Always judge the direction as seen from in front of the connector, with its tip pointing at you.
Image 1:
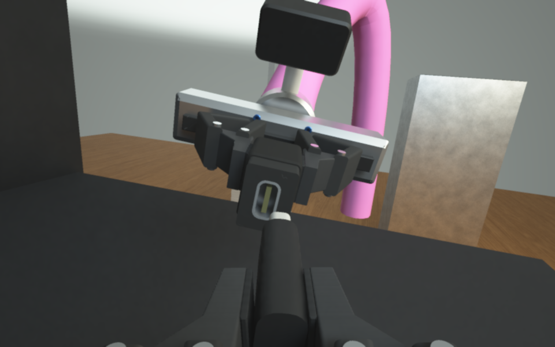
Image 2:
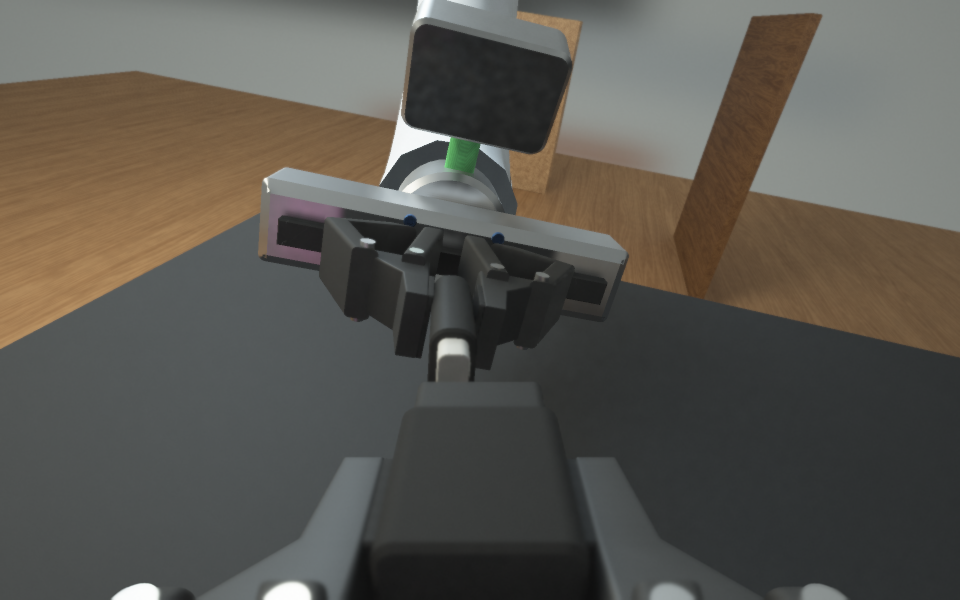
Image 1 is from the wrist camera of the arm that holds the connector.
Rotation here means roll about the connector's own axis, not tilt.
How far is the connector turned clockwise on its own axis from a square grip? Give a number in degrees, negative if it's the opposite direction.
-8
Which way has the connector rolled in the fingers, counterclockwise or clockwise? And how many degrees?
8° counterclockwise
